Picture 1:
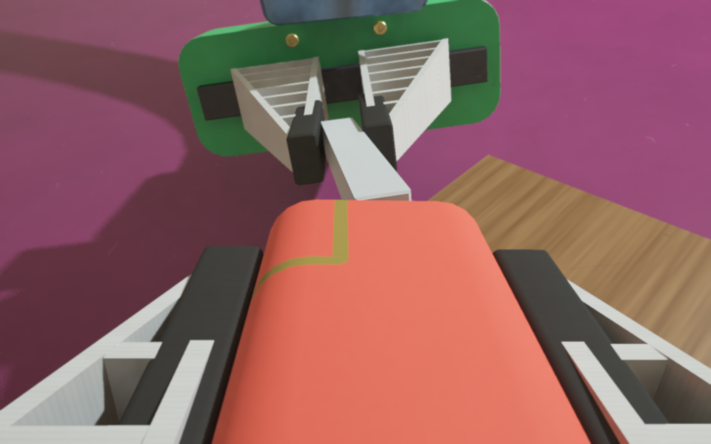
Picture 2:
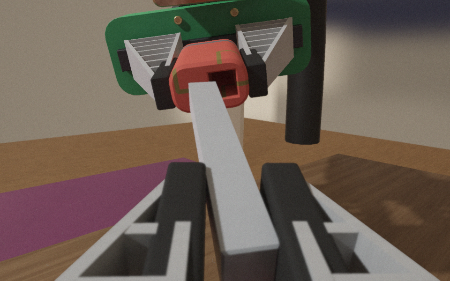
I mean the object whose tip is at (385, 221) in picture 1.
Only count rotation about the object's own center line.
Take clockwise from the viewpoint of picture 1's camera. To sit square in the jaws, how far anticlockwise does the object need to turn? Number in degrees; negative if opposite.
+2
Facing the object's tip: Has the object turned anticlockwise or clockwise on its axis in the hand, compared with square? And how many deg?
2° clockwise
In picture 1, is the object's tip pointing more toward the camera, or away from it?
Toward
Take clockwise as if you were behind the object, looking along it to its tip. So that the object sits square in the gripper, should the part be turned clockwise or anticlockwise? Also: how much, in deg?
2° clockwise
